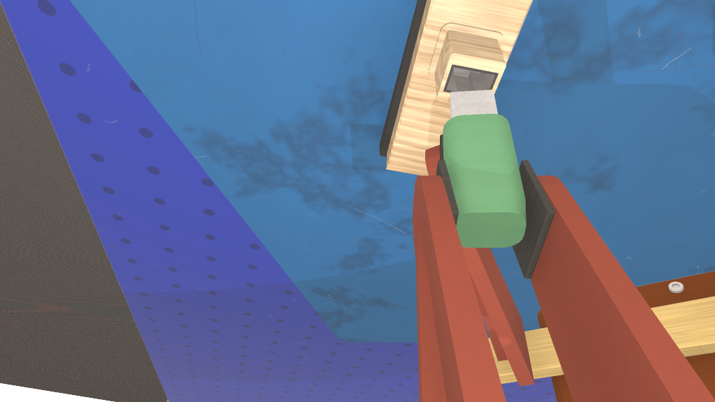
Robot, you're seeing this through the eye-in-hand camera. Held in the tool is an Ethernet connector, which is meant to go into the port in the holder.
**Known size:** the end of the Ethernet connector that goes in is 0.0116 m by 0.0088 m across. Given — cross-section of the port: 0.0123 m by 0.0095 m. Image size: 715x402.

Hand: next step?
Tilt the Ethernet connector's back end 3 deg right and 4 deg closer to the camera, pivoting on its tip. Twist it 16 deg clockwise, as seen from its back end. Move the Ethernet connector 1 mm right and 2 mm closer to the camera. Then push it straight in.

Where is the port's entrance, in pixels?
(470, 82)

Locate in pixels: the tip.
(471, 100)

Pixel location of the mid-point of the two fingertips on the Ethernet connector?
(475, 193)

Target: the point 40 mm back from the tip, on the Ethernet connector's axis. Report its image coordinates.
(484, 203)

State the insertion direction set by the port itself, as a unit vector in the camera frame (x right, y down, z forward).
[0.08, -0.68, 0.73]

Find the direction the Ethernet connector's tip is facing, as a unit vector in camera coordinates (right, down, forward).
[0.10, -0.73, 0.68]

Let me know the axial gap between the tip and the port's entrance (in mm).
7 mm

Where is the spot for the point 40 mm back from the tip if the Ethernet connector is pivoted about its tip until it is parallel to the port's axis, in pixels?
(490, 193)

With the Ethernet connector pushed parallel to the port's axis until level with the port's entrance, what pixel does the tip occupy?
(468, 87)

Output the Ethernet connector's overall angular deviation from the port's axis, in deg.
4 deg
